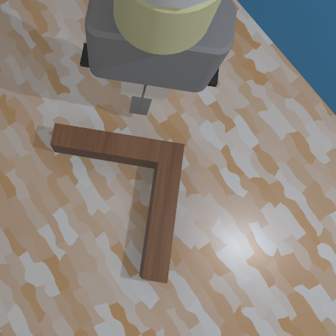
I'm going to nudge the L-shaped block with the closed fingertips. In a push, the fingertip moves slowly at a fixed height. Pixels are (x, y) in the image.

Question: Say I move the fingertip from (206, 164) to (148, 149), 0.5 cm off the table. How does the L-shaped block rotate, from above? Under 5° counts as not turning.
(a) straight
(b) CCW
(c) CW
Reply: b
